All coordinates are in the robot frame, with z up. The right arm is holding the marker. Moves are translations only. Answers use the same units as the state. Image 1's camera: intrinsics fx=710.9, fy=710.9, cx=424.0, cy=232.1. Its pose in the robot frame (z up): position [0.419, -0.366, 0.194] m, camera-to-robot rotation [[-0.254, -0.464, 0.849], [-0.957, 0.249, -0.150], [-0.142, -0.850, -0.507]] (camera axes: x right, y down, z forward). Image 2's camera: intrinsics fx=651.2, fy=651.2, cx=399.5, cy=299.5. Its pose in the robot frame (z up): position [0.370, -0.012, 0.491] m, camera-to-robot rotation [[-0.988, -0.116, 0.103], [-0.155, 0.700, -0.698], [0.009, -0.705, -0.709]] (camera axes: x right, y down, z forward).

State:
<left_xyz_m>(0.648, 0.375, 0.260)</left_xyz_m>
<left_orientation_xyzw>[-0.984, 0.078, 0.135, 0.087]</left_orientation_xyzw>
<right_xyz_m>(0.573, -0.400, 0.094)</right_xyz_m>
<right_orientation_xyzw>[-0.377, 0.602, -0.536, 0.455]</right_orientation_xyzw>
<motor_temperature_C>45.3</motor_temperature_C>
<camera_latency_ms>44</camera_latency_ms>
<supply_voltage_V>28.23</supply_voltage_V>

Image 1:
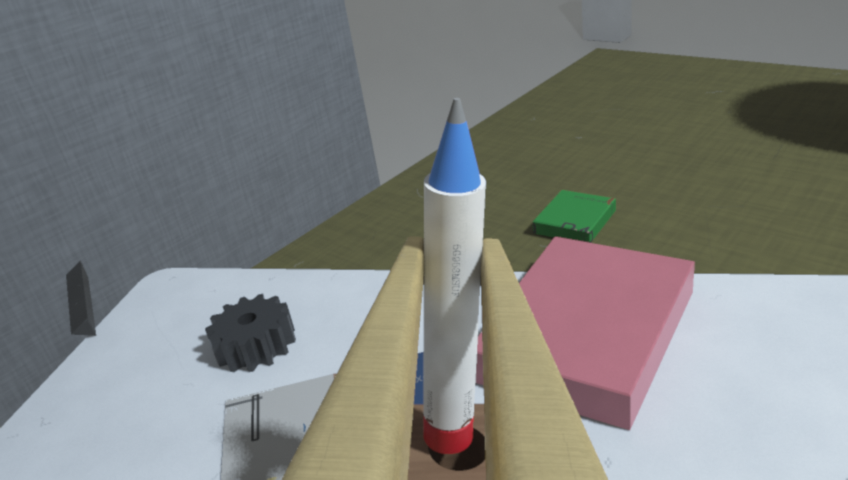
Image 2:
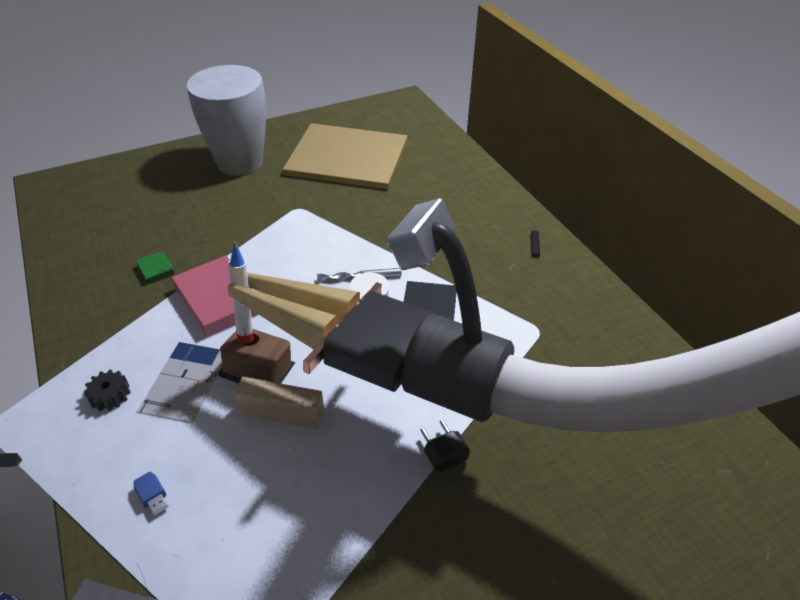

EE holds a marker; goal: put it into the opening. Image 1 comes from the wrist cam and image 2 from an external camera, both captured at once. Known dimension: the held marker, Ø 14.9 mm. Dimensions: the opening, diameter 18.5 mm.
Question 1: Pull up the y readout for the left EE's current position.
0.375
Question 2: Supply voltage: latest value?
28.23 V
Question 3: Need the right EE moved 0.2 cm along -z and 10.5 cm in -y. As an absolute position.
(0.573, -0.505, 0.092)
